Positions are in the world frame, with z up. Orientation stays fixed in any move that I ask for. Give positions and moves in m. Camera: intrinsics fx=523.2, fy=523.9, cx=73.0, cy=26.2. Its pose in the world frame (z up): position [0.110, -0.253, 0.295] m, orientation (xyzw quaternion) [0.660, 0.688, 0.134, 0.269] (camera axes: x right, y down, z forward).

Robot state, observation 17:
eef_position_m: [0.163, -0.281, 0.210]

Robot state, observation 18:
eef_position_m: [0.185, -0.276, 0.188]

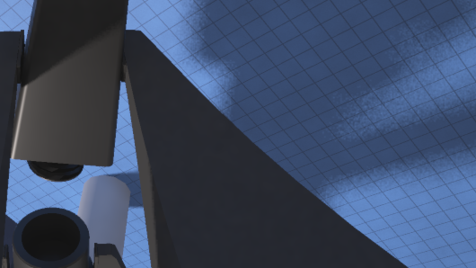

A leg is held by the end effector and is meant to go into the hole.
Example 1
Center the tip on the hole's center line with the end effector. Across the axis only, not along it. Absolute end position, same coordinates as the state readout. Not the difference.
[0.184, -0.276, 0.194]
